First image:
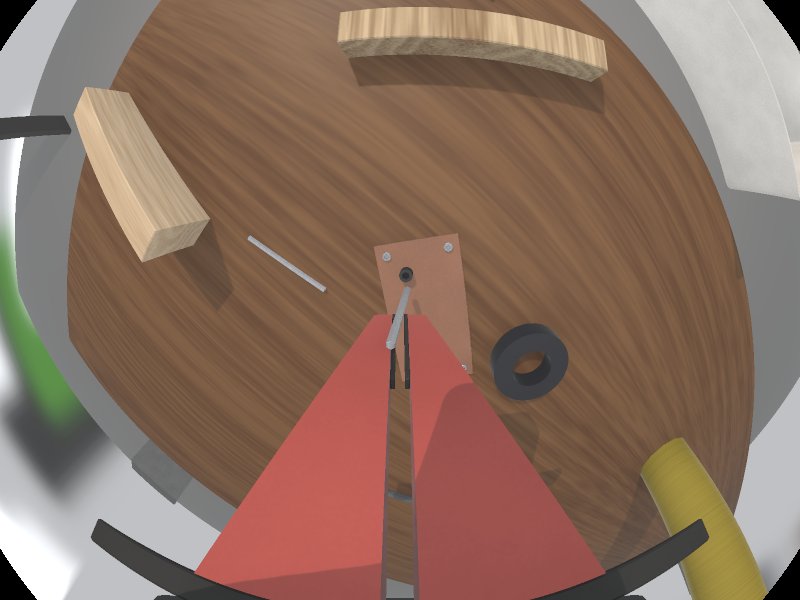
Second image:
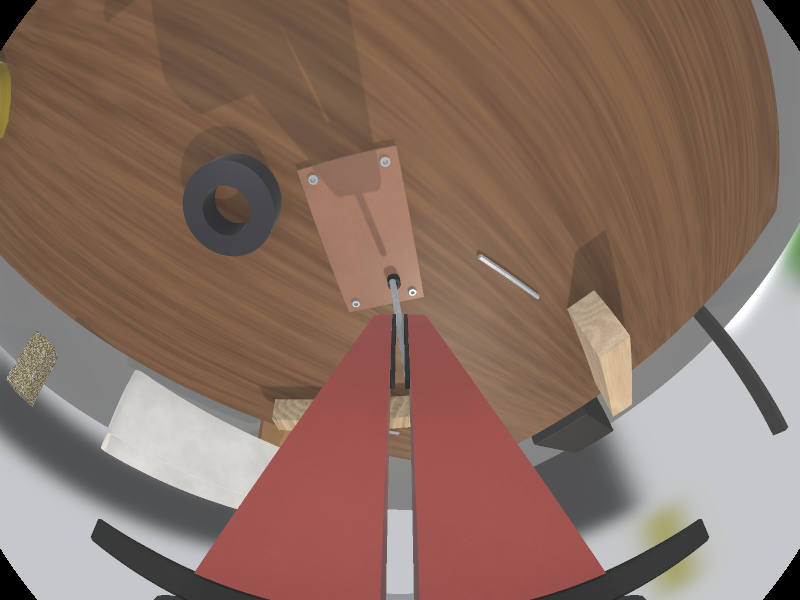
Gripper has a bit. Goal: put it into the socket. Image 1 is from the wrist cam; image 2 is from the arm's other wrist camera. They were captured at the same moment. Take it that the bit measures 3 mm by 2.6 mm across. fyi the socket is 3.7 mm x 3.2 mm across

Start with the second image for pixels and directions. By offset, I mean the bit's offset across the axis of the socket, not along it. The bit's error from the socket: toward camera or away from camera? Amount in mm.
Toward camera, 5 mm.
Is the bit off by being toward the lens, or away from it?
Toward the lens, 5 mm.
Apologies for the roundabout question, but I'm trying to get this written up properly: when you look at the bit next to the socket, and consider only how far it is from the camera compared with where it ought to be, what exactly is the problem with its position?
It's too close to the camera
